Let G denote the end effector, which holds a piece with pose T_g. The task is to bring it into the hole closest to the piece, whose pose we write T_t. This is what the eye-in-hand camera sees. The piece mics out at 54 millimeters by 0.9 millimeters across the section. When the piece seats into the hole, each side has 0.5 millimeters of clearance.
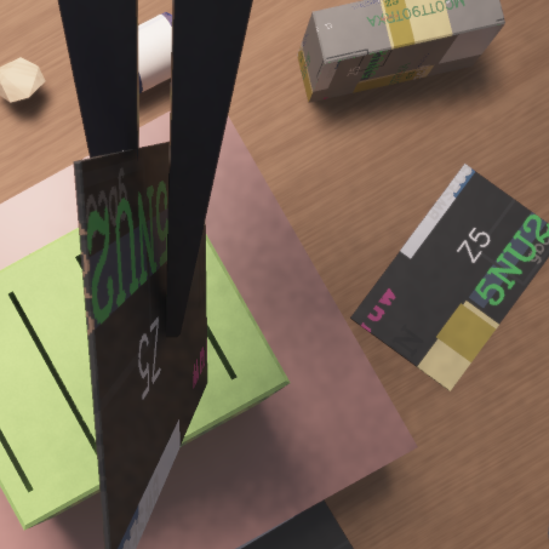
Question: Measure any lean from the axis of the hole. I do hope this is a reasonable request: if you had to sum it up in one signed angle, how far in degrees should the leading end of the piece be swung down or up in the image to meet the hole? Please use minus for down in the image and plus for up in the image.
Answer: -26°

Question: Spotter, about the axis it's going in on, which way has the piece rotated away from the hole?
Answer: Clockwise

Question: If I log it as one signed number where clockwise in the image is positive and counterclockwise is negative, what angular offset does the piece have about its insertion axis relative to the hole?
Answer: 29°

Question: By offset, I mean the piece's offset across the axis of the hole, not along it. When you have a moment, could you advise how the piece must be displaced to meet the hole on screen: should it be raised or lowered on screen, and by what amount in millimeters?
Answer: Raised, 6 mm

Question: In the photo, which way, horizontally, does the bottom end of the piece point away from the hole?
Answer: Right

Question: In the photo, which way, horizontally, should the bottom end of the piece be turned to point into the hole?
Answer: Left

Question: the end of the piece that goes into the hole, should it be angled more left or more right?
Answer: left
